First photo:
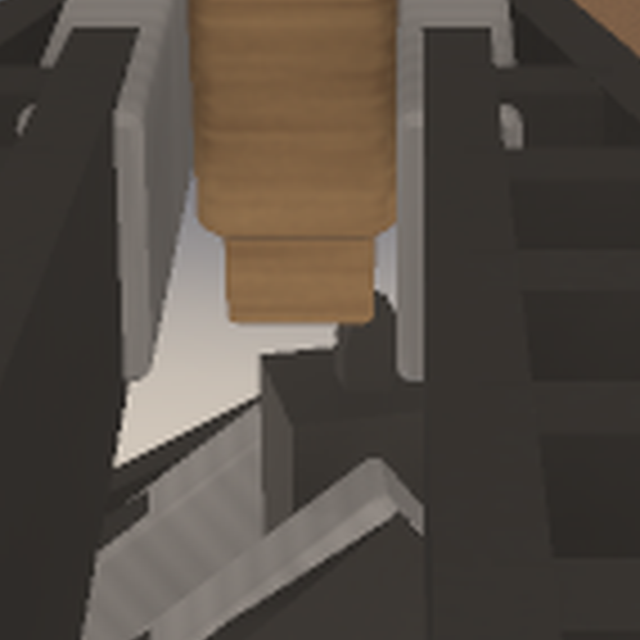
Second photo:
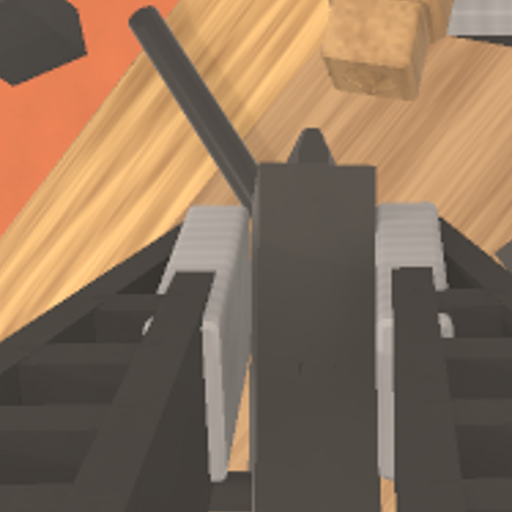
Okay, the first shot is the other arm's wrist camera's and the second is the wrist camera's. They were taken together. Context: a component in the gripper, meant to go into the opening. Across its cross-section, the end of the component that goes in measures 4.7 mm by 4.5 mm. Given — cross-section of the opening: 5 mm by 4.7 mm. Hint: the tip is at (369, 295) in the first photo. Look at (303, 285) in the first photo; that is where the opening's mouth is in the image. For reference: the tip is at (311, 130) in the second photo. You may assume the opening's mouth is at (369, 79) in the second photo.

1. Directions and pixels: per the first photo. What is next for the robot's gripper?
Swing the component's tail end 12.8° away from the camera, pivoting on its tip. Turn it 14.5° counterclockwise, as seen from its tail end. Move the component 4 mm left and 5 mm towards the camera. Then guide it straight in.
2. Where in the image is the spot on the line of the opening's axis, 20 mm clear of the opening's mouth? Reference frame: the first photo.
(309, 541)
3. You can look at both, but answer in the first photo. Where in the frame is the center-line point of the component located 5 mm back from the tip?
(370, 368)
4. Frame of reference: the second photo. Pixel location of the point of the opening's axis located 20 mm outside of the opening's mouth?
(322, 279)
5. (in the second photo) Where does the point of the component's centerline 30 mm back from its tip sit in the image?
(311, 440)
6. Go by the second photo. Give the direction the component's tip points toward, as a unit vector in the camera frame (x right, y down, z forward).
[-0.01, -0.95, 0.32]
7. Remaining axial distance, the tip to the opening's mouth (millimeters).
5 mm
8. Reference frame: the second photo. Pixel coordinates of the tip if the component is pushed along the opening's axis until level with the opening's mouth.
(322, 87)
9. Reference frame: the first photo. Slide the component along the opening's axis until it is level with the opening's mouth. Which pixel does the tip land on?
(369, 235)
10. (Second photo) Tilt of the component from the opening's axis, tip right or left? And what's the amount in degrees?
left, 12.6°
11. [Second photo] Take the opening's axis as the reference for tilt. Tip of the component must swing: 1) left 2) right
2
